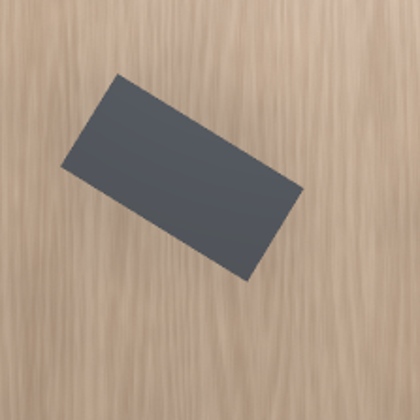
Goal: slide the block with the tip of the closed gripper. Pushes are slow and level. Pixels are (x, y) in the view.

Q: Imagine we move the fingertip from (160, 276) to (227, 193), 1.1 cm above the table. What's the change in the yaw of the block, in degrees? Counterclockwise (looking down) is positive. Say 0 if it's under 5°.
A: 32
